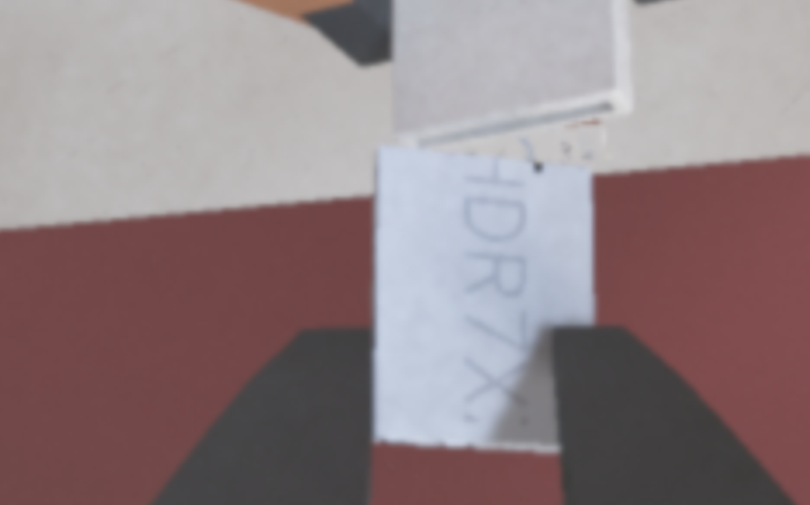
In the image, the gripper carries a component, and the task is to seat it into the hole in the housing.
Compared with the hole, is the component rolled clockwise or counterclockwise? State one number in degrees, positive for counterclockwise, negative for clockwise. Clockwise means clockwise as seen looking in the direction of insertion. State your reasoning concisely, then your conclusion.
Across its leading end, its midline runs from (377, 147) to (586, 170)
Matched to the hole, that would run from (385, 175) to (589, 141)
So it's rolled about 39° clockwise
So: -39
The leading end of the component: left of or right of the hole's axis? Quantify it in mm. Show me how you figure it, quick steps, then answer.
Leading end at (483, 159), hole at (509, 126)
Gap along the axis ≈ 6.7 mm
Pushed straight in, it lands at (483, 102)
Its miss has a component of 26.0 px left
Scale that way ≈ 8.91 px/mm
Offset = 26.0 / 8.91 = 2.9 mm
So: left, 2.9 mm
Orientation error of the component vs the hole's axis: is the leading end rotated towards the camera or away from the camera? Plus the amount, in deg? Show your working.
Leading end at (483, 159)
30 mm back along its center line: (484, 427)
If it were straight, that would be at (486, 424)
The difference has a component of 3.1 px away from the camera
At about 2.38 px/mm, that's 3.1 / 2.38 = 1.3 mm
Its rear end leans asin(1.3 / 30) = 2° that way, so its leading end points towards the camera
So: towards, 2°
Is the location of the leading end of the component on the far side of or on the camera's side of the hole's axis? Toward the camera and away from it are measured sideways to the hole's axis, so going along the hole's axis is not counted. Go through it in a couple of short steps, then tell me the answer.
Leading end at (483, 159), hole at (509, 126)
Gap along the axis ≈ 6.7 mm
Pushed straight in, it lands at (483, 102)
Its miss has a component of 24.1 px towards the camera
Scale that way ≈ 4.01 px/mm
Offset = 24.1 / 4.01 = 6.0 mm
So: camera's side
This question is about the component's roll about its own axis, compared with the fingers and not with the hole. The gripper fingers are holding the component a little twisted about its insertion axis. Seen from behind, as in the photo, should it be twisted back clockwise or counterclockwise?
Counterclockwise
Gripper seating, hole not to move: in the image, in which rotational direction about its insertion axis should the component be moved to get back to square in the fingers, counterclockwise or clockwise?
Counterclockwise
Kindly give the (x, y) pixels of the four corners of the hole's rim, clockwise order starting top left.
(407, 140), (609, 100), (616, 110), (416, 149)
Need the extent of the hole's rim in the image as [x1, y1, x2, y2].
[407, 100, 616, 149]
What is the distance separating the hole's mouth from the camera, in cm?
17.2 cm
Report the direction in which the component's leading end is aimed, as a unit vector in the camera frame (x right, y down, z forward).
[0.01, -0.98, 0.22]
